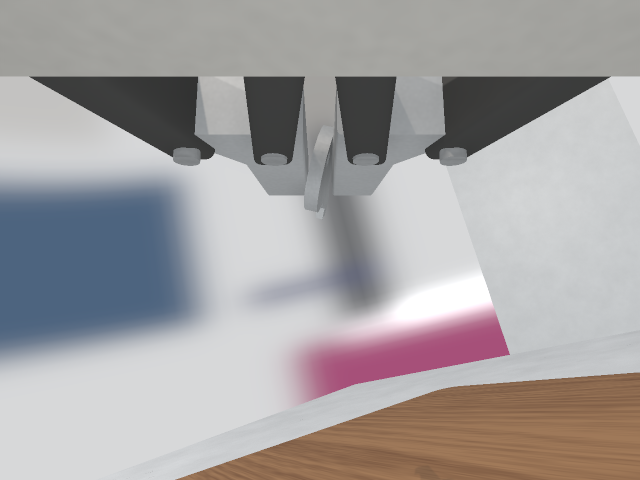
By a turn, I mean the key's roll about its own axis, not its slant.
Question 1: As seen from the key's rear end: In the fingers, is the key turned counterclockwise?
no
